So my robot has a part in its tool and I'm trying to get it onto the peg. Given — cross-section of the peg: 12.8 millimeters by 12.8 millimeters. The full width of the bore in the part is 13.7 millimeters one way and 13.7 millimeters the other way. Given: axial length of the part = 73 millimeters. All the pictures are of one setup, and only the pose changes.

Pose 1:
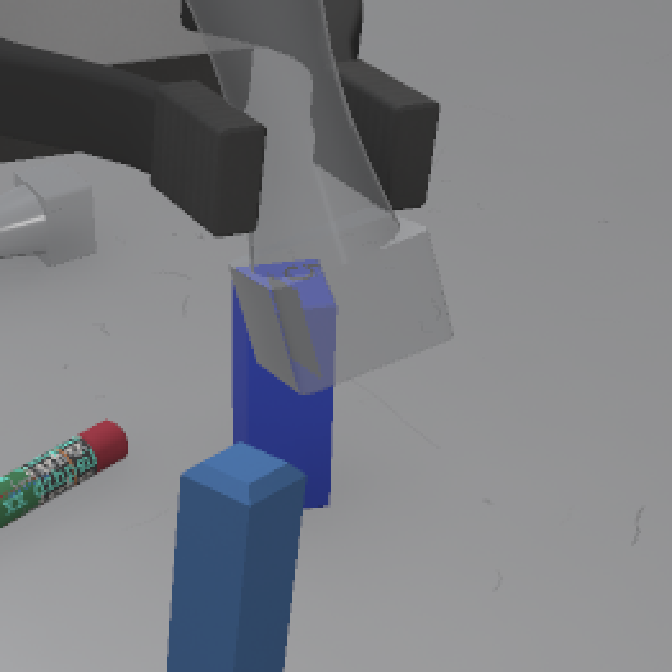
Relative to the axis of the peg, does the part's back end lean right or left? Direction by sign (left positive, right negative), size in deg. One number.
21
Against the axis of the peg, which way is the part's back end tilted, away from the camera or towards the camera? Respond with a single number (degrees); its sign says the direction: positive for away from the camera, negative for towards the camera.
6
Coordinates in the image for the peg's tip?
(244, 462)

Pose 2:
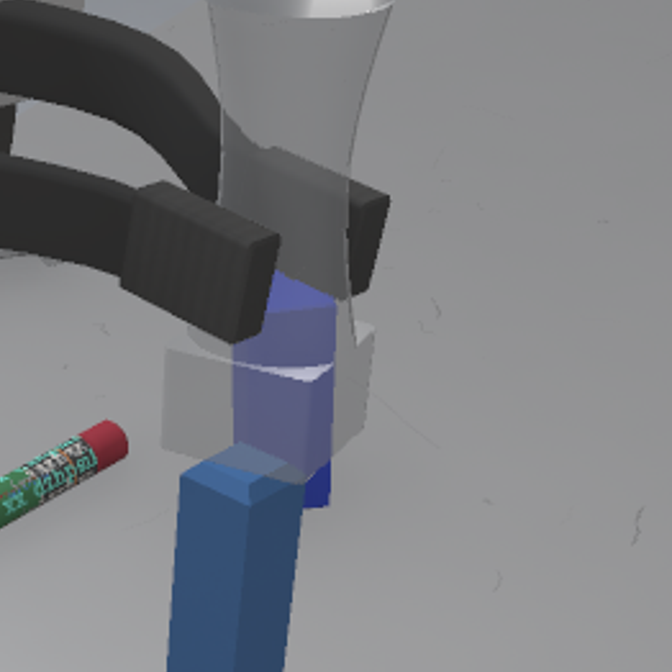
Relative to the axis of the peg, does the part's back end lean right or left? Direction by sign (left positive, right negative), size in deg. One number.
1
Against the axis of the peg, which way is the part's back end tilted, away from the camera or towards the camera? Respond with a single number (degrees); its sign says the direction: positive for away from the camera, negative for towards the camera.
2
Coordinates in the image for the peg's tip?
(244, 462)

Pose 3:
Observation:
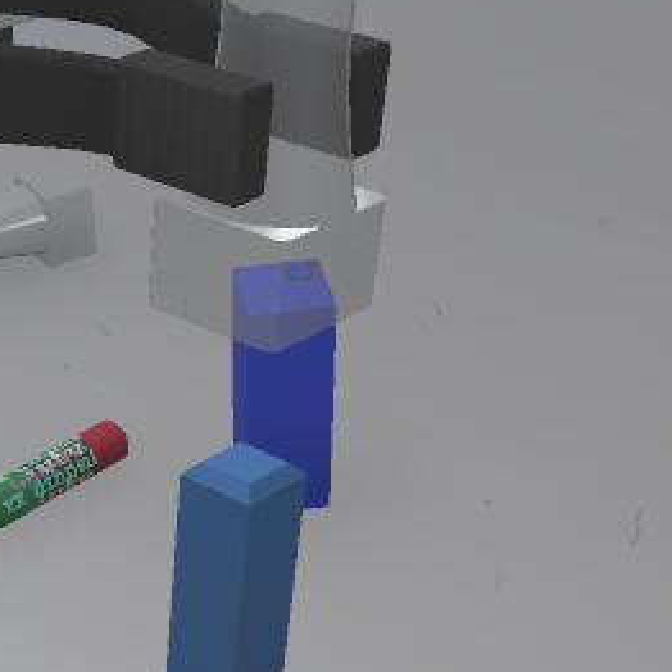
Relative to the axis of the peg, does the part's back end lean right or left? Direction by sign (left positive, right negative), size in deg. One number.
0
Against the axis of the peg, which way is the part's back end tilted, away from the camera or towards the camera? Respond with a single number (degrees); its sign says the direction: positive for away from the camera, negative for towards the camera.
0
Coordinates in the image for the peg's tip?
(244, 462)

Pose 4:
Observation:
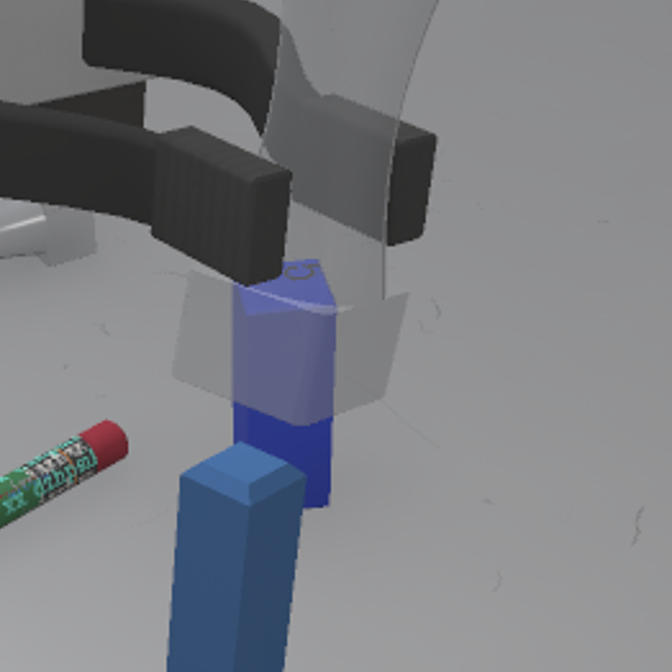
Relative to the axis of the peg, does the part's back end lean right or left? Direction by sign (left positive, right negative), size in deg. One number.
-5
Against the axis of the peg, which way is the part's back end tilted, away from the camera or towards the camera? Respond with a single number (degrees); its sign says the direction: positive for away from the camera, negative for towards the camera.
8
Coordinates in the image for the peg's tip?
(244, 462)

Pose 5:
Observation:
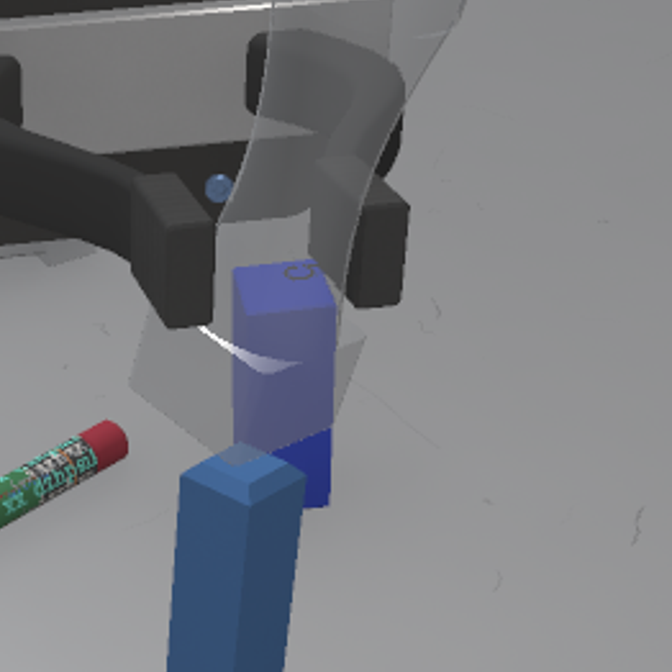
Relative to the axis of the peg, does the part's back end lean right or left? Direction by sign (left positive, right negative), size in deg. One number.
-11
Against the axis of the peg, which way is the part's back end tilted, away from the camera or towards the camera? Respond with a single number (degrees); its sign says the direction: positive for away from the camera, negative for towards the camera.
-6
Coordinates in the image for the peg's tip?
(244, 462)

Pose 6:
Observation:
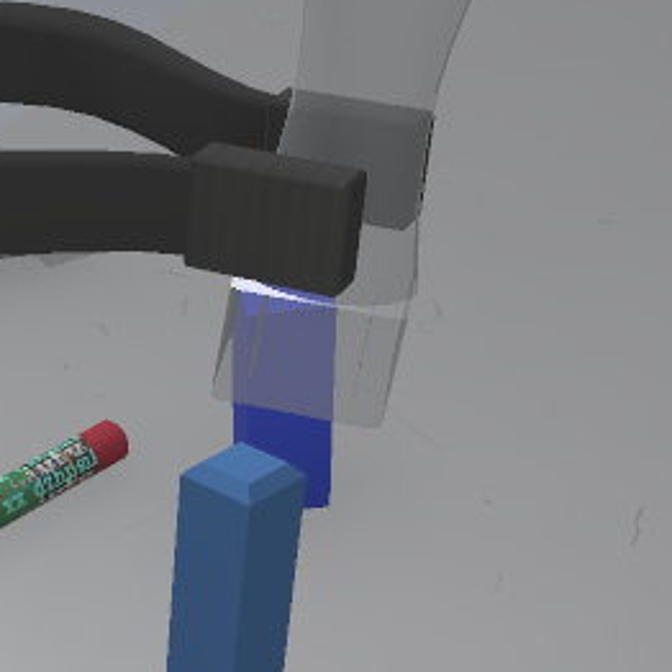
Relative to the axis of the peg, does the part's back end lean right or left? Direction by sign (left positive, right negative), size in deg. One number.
-5
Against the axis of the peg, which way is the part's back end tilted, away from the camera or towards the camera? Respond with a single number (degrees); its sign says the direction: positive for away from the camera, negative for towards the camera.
1
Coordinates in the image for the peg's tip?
(244, 462)

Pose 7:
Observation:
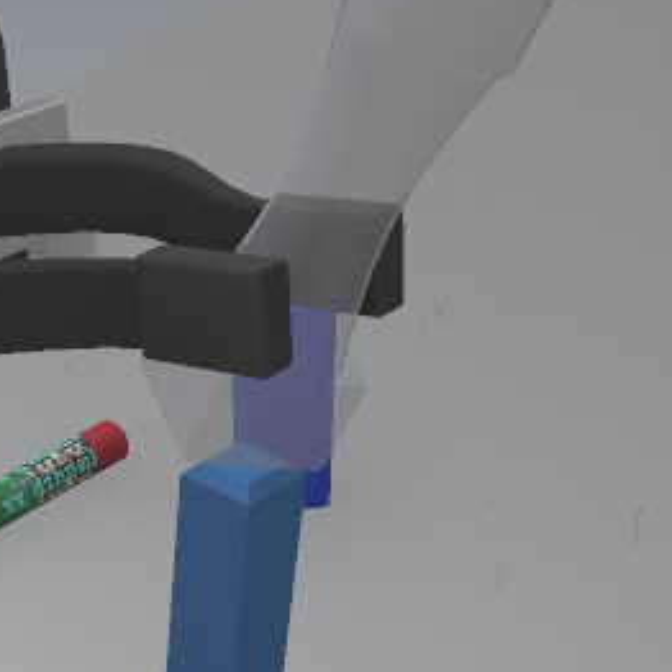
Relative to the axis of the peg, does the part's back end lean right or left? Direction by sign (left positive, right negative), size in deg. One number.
-18
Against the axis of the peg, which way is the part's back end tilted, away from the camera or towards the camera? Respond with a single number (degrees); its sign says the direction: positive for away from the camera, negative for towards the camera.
-6
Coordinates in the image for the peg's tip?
(244, 462)

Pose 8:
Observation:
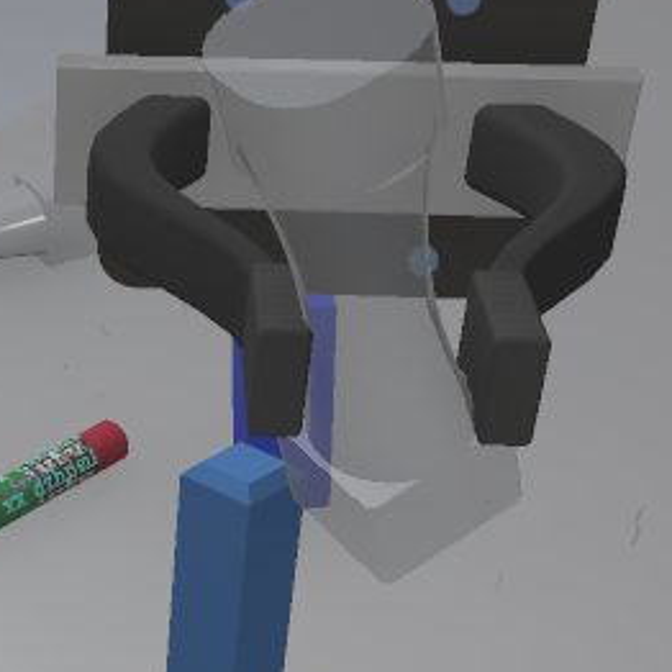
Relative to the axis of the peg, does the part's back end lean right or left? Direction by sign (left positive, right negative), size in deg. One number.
14
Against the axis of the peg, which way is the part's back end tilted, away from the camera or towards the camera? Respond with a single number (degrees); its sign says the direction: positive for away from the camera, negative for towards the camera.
-20
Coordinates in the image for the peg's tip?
(244, 462)
